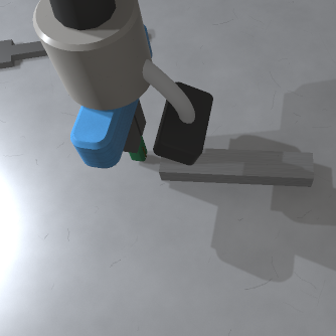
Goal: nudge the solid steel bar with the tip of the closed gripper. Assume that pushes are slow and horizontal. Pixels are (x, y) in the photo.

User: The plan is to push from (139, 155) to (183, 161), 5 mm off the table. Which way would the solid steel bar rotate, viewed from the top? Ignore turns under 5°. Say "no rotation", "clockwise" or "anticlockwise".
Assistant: no rotation
